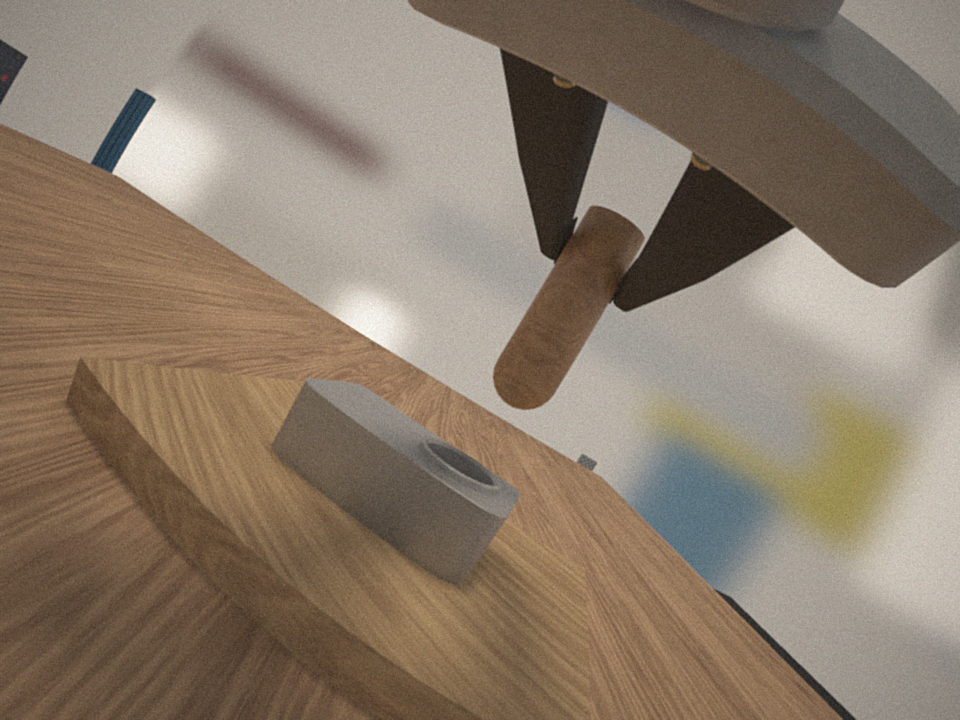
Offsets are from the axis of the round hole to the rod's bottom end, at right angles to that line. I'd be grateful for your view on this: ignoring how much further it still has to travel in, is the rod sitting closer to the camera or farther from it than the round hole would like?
farther
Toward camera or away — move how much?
20 mm toward the camera.
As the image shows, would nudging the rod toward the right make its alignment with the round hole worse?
Yes
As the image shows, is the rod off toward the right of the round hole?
Yes
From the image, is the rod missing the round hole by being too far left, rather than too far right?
No
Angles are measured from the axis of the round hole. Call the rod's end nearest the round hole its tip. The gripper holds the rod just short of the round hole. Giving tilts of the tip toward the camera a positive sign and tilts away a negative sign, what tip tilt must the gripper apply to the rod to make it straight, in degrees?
+2°
